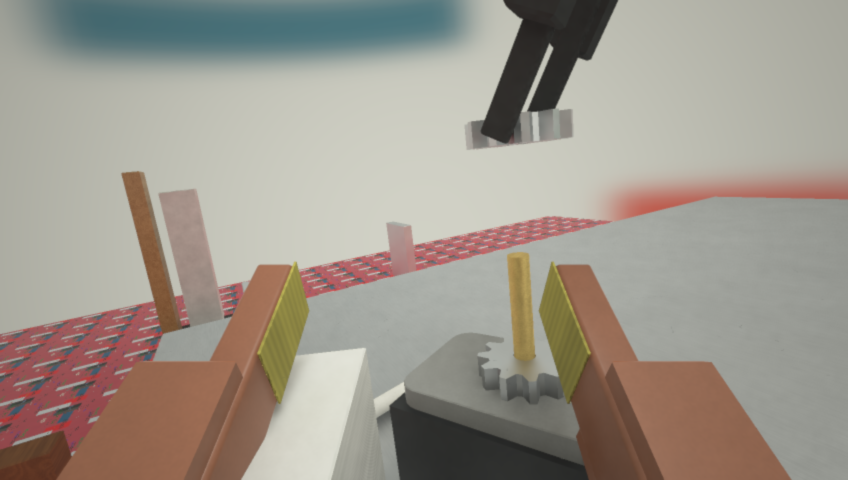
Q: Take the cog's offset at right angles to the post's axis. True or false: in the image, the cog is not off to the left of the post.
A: True
